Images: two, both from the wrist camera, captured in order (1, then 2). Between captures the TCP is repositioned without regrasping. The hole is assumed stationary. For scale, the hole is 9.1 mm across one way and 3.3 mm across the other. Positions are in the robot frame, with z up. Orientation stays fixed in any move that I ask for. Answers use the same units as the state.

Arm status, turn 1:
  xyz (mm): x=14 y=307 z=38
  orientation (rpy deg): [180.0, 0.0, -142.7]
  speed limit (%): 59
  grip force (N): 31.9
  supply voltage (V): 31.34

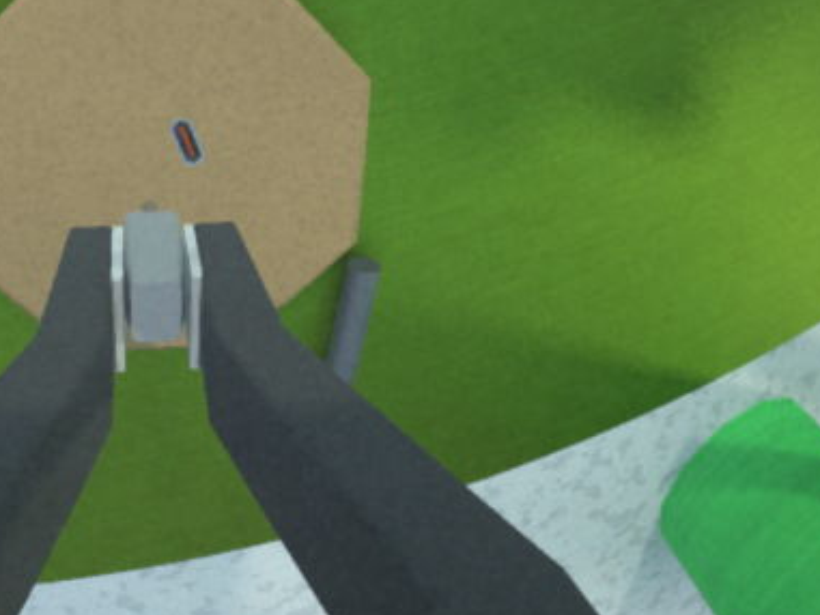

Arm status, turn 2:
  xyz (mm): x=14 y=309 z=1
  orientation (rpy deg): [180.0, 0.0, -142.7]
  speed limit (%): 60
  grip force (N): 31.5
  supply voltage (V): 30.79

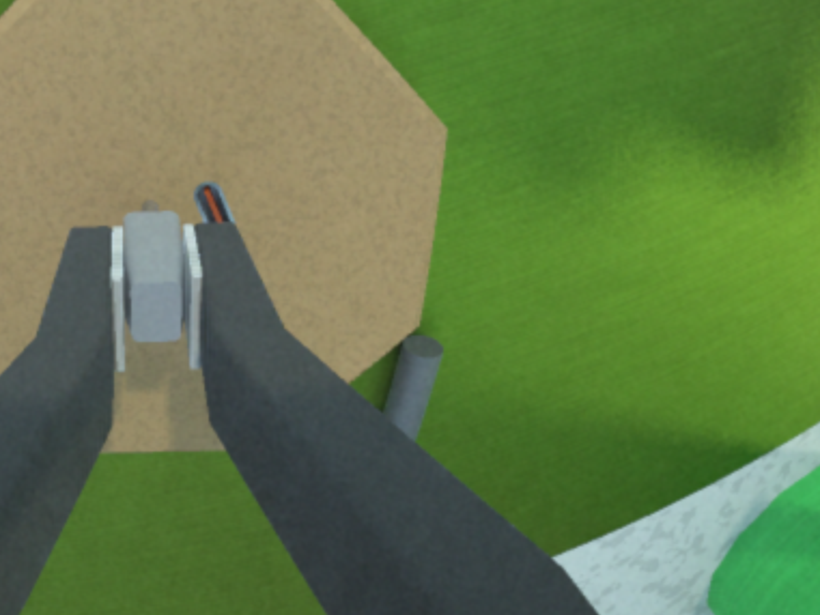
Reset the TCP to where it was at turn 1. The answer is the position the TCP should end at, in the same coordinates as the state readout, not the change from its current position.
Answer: x=14 y=307 z=38
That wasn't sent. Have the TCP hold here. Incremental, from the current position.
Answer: x=0 y=0 z=0
